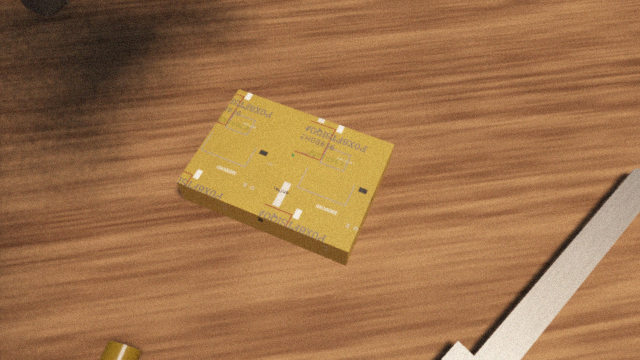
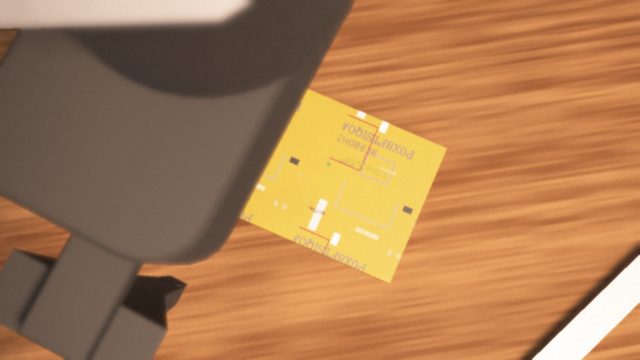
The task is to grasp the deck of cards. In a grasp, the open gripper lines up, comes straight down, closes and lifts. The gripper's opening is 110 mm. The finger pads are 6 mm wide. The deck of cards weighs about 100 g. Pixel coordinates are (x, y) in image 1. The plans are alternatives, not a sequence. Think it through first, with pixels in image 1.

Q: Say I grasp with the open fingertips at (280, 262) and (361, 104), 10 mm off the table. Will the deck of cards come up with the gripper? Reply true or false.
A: Way in: clear.
The fingers overlap it by 9 mm from their tips.
Width at the pads: 68 mm
Once gripped, the pads press on it head-on.
Weight: about 100 g
Center of mass: (289, 172), 19 mm horizontally from the middle of where it's gripped
The pads can hold that.
Answer: true

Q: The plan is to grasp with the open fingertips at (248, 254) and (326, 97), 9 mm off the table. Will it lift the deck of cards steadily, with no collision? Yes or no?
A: Way in: clear.
The fingers overlap it by 10 mm from their tips.
Width at the pads: 68 mm
Once gripped, the pads press on it head-on.
Weight: about 100 g
Center of mass: (289, 172), 2 mm horizontally from the middle of where it's gripped
The pads can hold that.
Answer: Yes

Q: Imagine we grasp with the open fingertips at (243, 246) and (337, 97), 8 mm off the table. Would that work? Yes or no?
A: Way in: clear.
The fingers overlap it by 11 mm from their tips.
Width at the pads: 68 mm
Once gripped, the pads press on it head-on.
Weight: about 100 g
Center of mass: (289, 172), 1 mm horizontally from the middle of where it's gripped
The pads can hold that.
Answer: Yes

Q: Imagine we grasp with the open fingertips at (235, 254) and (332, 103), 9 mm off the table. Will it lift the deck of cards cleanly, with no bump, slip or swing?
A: Way in: clear.
The fingers overlap it by 10 mm from their tips.
Width at the pads: 68 mm
Once gripped, the pads press on it head-on.
Weight: about 100 g
Center of mass: (289, 172), 1 mm horizontally from the middle of where it's gripped
The pads can hold that.
Answer: Yes

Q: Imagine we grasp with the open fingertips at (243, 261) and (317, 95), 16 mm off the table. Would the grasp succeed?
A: Way in: clear.
The fingers overlap it by 3 mm from their tips.
Width at the pads: 68 mm
Once gripped, the pads press on it head-on.
Weight: about 100 g
Center of mass: (289, 172), 1 mm horizontally from the middle of where it's gripped
The pads can hold that.
Answer: Yes.

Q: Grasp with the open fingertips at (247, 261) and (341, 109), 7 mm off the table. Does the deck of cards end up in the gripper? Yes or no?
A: Way in: clear.
The fingers overlap it by 13 mm from their tips.
Width at the pads: 69 mm
Once gripped, the pads press on it head-on.
Weight: about 100 g
Center of mass: (289, 172), 6 mm horizontally from the middle of where it's gripped
The pads can hold that.
Answer: Yes
